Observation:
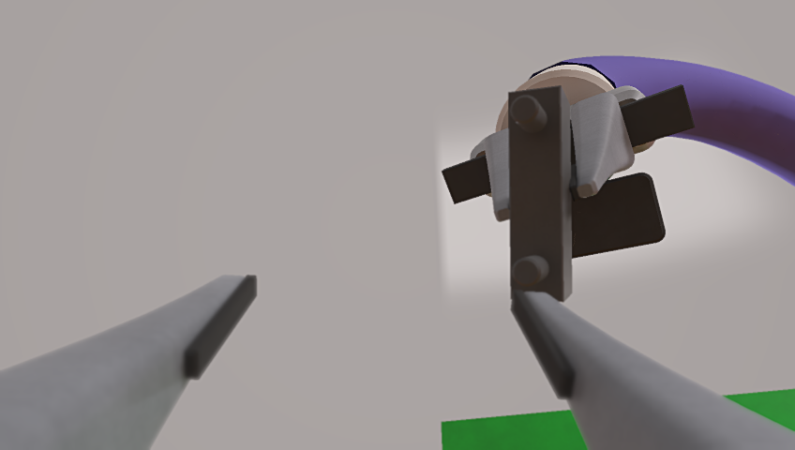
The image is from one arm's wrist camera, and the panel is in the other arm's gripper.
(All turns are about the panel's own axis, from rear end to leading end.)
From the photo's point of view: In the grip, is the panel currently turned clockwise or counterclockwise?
clockwise
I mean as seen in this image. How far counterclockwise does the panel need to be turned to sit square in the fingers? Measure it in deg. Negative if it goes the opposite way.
15
